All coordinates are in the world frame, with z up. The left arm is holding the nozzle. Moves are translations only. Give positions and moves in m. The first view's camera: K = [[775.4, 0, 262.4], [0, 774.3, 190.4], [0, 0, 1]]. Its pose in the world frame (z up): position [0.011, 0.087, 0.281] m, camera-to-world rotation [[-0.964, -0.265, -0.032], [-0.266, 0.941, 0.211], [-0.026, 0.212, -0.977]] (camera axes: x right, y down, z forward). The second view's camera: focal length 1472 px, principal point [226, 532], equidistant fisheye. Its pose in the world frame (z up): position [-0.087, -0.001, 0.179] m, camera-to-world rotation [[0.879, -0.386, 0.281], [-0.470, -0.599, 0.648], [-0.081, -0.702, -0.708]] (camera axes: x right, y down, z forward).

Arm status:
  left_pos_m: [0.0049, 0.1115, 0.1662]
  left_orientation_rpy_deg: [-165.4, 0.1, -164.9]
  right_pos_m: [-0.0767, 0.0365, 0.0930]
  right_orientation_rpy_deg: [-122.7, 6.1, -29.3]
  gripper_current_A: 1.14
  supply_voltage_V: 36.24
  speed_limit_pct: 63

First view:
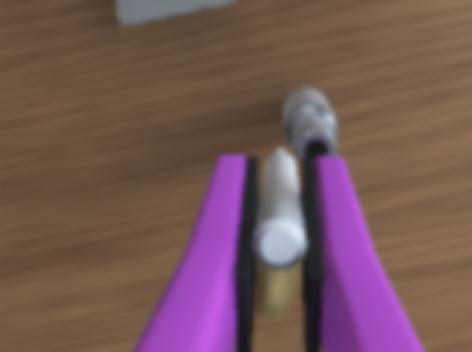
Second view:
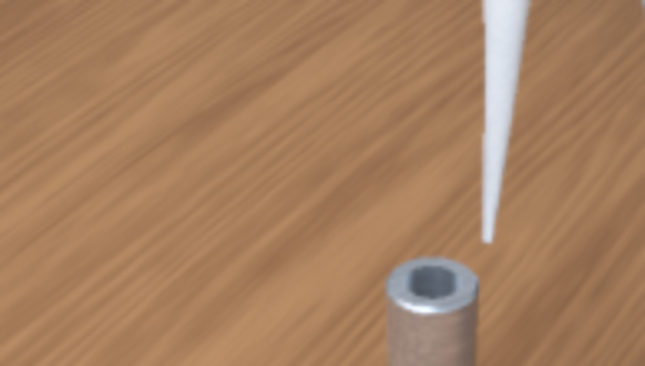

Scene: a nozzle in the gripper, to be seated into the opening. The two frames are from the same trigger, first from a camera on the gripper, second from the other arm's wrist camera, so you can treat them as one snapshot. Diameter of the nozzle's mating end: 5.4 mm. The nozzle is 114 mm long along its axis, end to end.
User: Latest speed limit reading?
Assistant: 63%

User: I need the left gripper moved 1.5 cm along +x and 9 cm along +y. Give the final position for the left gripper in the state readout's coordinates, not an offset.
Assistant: [0.0199, 0.2015, 0.1662]

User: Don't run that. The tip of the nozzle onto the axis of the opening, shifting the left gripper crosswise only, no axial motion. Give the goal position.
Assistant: [-0.0045, 0.1097, 0.1662]
